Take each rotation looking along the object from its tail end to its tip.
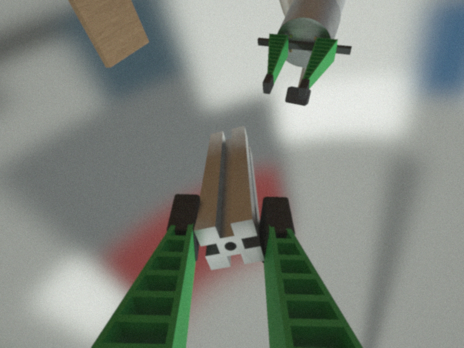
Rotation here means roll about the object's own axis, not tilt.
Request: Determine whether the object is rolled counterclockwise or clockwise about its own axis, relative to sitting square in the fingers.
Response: counterclockwise
